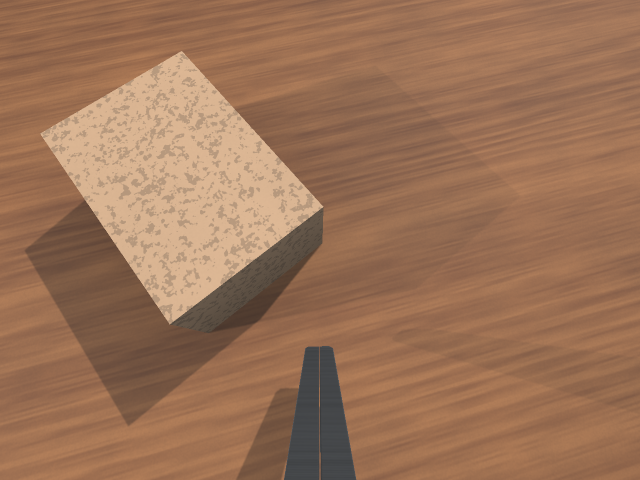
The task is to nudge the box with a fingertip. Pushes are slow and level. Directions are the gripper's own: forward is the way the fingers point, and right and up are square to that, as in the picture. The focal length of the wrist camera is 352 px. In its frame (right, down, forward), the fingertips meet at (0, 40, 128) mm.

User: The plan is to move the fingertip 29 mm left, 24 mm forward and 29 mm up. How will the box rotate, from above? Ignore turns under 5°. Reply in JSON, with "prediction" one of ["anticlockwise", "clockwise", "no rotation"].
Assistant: {"prediction": "no rotation"}
